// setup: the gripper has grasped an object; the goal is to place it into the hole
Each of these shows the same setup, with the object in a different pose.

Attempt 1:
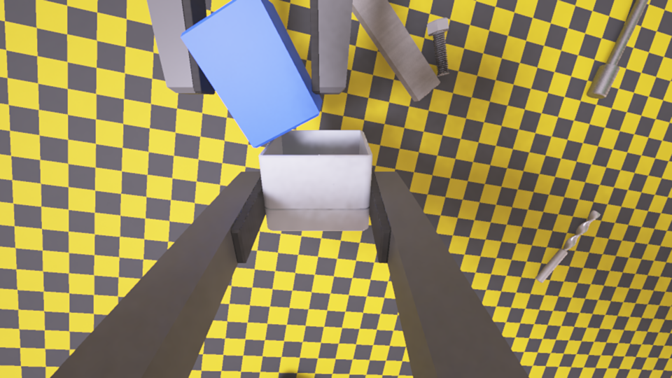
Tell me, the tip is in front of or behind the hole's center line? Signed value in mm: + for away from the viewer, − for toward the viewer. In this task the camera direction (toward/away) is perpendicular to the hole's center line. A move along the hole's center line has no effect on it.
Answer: 1.0
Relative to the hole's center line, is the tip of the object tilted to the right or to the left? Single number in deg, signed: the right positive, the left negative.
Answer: 27
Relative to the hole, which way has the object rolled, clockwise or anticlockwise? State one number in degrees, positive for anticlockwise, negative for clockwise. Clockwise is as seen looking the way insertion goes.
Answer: 0
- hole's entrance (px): (318, 140)
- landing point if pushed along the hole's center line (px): (293, 140)

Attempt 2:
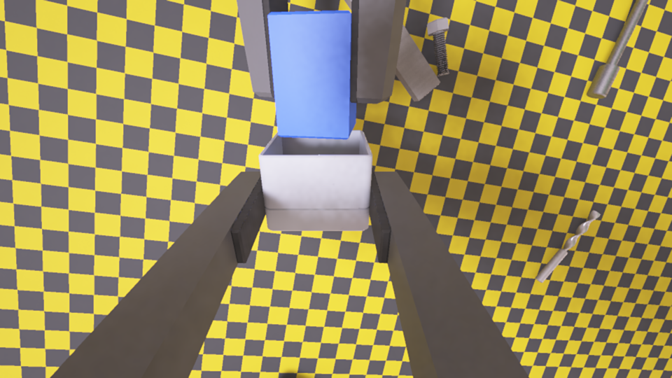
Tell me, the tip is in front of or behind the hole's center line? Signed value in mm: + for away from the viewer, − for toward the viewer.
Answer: 4.5
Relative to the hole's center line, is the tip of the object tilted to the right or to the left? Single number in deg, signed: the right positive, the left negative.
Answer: 0
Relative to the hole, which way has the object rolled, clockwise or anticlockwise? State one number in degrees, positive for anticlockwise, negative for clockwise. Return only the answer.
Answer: -9
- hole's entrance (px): (318, 140)
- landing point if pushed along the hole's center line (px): (320, 137)

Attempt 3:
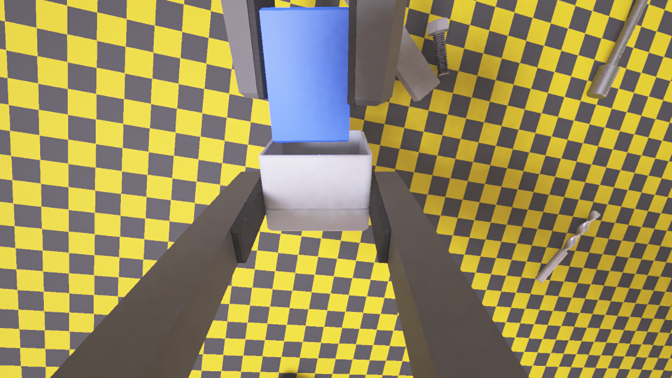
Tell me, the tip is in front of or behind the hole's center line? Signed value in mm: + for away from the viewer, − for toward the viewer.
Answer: -0.1
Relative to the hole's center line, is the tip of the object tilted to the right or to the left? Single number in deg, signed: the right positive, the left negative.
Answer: 0
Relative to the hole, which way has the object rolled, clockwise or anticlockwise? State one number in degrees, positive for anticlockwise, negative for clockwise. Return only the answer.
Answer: 0
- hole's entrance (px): (318, 140)
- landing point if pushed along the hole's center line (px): (313, 141)

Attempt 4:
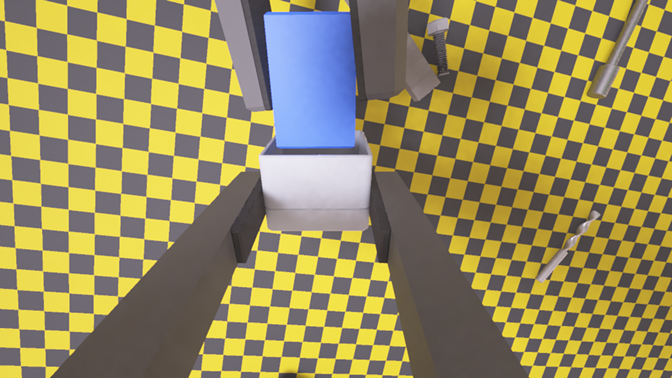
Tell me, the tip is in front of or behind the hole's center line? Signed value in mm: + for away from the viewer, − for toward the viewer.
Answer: -2.2
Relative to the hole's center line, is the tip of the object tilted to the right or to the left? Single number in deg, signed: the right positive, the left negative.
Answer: 0
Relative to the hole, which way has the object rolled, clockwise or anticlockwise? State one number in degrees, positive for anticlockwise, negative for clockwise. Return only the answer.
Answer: 0
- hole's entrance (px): (318, 140)
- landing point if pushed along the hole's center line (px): (318, 142)

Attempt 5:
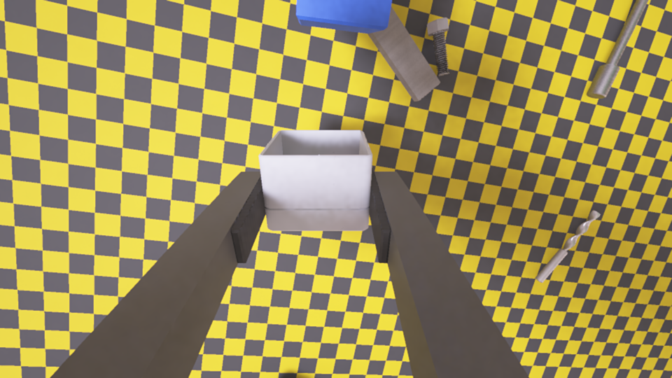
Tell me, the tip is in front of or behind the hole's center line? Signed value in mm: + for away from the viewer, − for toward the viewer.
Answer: -2.3
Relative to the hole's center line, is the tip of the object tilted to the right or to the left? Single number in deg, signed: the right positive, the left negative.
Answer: -6
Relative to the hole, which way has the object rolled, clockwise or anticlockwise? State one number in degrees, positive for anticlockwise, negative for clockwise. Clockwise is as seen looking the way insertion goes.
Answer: 5
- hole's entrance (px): (318, 140)
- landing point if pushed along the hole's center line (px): (338, 142)

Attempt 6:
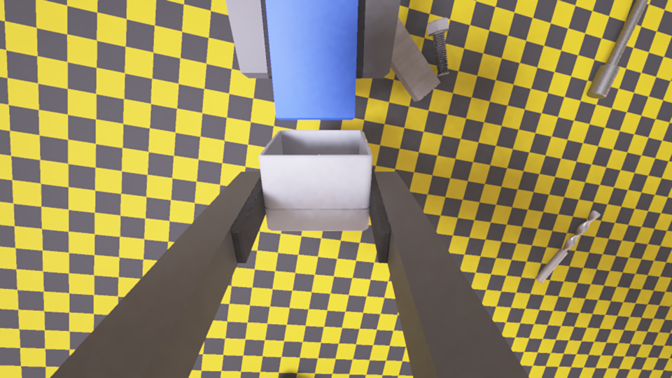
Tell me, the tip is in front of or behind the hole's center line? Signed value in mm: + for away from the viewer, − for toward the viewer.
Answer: 0.0
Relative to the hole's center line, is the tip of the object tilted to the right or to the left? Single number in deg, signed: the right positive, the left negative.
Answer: 0
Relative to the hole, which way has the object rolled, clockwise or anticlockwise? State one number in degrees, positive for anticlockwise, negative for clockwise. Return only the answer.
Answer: 0
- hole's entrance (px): (318, 140)
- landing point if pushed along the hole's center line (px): (318, 140)

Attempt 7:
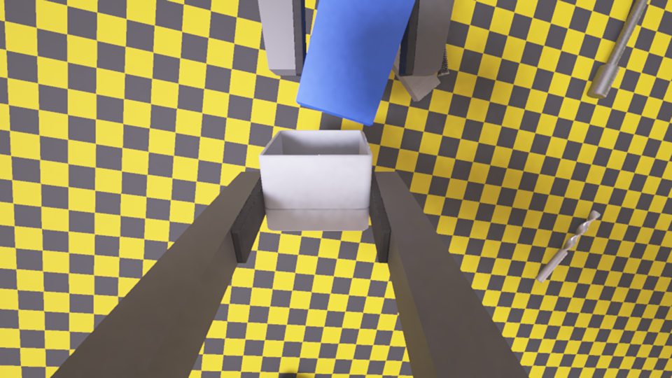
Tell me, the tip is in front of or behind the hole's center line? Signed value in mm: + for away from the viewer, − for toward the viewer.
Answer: -0.9
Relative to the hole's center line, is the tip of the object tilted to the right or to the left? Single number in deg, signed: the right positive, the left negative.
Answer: -17
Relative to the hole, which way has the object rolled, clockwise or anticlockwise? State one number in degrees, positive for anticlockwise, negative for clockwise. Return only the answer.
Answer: -1
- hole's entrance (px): (318, 140)
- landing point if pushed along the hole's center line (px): (334, 141)

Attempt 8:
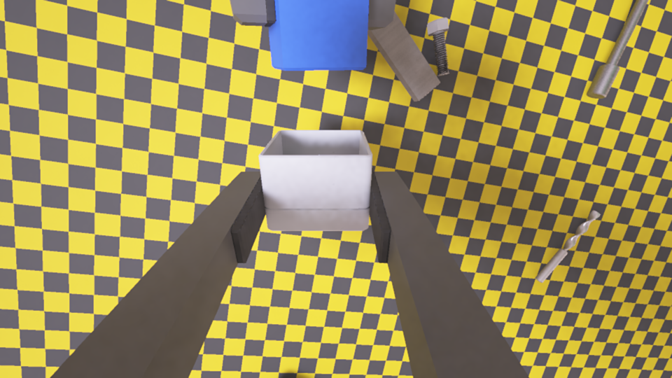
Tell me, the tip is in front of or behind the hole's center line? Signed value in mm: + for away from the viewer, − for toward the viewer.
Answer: -2.2
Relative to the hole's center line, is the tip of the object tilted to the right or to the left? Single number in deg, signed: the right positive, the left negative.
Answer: 0
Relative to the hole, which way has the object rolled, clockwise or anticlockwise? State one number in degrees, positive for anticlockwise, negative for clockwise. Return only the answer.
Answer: 19
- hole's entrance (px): (318, 140)
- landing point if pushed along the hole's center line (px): (317, 142)
